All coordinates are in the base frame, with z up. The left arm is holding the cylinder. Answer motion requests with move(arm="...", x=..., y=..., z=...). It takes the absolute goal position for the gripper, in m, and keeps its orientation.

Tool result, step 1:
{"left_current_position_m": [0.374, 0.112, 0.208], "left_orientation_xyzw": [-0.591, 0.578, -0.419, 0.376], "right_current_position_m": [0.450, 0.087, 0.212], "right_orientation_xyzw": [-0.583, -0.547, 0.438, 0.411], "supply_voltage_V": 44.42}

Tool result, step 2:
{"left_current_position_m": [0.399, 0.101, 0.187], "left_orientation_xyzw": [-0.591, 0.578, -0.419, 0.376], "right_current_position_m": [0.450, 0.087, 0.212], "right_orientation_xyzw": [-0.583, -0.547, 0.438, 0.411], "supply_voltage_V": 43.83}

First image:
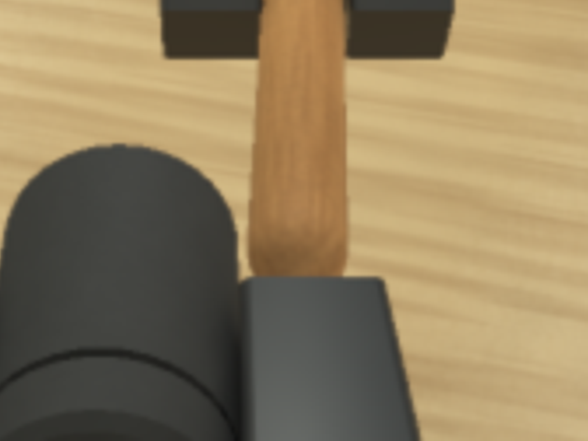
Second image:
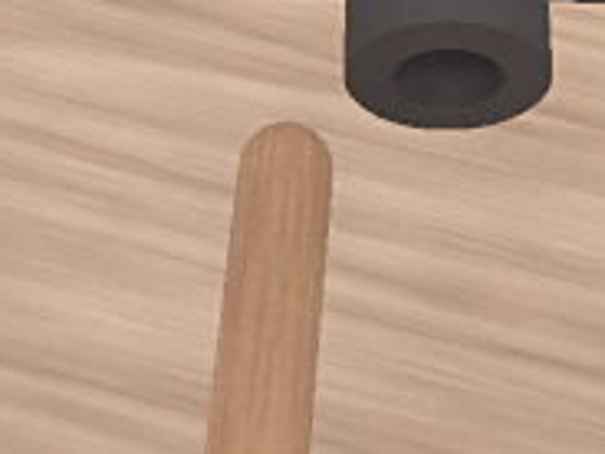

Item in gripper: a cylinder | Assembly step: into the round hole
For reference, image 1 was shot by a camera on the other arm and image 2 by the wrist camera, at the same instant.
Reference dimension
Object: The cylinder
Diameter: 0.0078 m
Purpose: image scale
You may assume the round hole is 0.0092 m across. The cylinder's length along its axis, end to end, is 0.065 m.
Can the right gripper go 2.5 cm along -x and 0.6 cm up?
move(arm="right", x=0.425, y=0.087, z=0.218)
